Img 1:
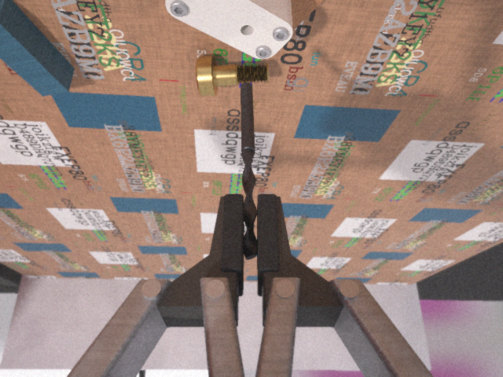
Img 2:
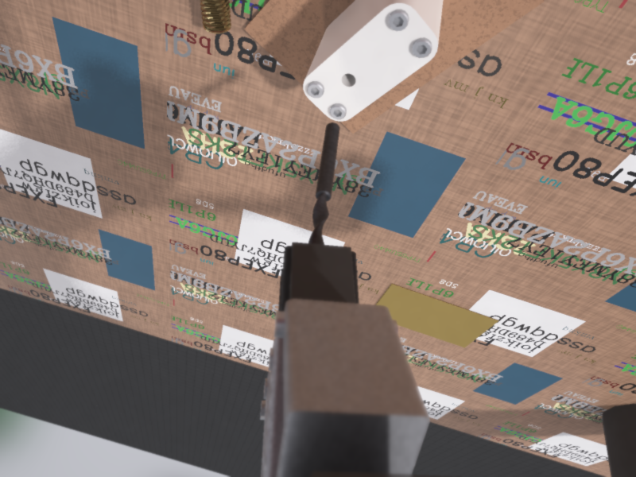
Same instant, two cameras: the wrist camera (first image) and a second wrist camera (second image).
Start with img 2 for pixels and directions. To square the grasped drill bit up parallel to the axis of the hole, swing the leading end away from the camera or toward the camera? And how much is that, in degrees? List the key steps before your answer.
Leading end at (332, 127)
30 mm back along its center line: (323, 196)
If it were straight, that would be at (312, 191)
The difference has a component of 1.3 px away from the camera
At about 2.46 px/mm, that's 1.3 / 2.46 = 0.5 mm
Its back end leans asin(0.5 / 30) = 1° that way, so its leading end points toward the camera
Final answer: away, 1°
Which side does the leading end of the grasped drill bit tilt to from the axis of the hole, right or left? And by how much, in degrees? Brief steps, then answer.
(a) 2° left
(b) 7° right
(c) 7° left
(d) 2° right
Leading end at (332, 127)
30 mm back along its center line: (323, 196)
If it were straight, that would be at (312, 191)
The difference has a component of 11.9 px right
At about 3.55 px/mm, that's 11.9 / 3.55 = 3.4 mm
Its back end leans asin(3.4 / 30) = 7° that way, so its leading end points left
Final answer: c
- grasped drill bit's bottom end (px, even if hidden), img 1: (246, 86)
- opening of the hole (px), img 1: (247, 30)
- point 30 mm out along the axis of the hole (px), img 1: (246, 89)
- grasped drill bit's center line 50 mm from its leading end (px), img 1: (249, 202)
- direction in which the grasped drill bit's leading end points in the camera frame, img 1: [-0.03, -0.85, 0.52]
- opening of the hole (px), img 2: (348, 80)
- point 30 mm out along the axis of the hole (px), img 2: (332, 131)
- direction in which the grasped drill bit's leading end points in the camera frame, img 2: [0.11, -0.79, 0.60]
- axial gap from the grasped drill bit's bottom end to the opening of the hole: 28.0 mm
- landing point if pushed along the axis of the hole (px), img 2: (348, 79)
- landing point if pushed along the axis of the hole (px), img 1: (246, 30)
